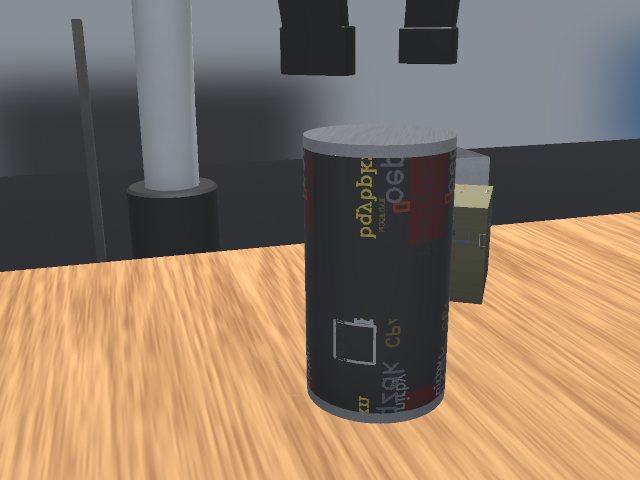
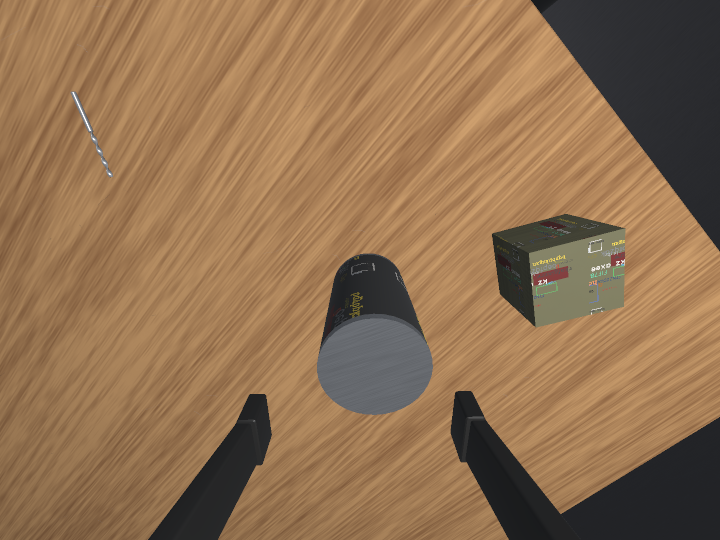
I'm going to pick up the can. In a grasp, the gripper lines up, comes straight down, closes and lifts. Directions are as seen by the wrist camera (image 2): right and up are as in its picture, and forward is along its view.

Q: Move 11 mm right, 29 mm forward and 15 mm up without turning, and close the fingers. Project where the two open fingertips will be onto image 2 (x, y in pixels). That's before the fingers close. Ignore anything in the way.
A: [303, 364] and [456, 362]

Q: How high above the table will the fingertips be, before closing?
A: 117 mm

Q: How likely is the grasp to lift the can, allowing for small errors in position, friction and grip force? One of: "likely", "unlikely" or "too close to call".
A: likely
